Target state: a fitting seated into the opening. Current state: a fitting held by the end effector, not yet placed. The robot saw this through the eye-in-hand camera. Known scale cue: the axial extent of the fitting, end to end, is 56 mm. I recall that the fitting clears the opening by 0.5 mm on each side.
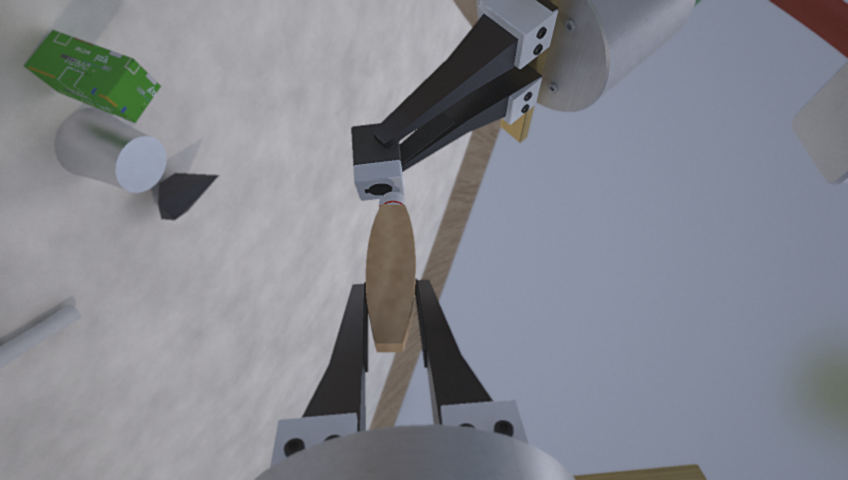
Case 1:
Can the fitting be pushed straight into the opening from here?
No. Swing the fitting's back end 6° right and 5° to the far side, pivoting on its leading end. Twist it 5° counterclockwise, as seen from its back end. Move the fitting 4.5 mm left and 2.0 mm to the near side. Then guide it straight in.
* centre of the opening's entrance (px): (380, 189)
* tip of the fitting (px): (393, 197)
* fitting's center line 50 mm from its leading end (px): (389, 330)
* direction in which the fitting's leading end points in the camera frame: [0.00, -0.87, 0.49]
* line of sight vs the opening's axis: 60°
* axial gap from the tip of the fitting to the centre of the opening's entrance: 2.6 mm
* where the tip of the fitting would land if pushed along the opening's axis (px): (393, 191)
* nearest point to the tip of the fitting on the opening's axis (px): (380, 195)
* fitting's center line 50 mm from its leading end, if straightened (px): (406, 333)
